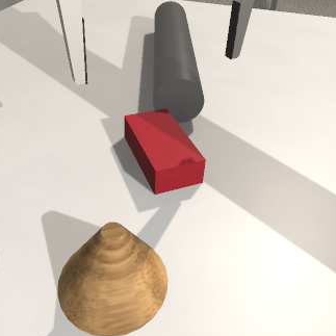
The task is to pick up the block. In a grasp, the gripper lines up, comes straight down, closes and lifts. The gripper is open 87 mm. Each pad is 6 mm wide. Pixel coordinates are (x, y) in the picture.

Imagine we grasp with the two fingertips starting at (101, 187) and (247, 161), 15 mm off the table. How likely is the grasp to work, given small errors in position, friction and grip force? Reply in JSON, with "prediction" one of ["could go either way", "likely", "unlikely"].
{"prediction": "unlikely"}
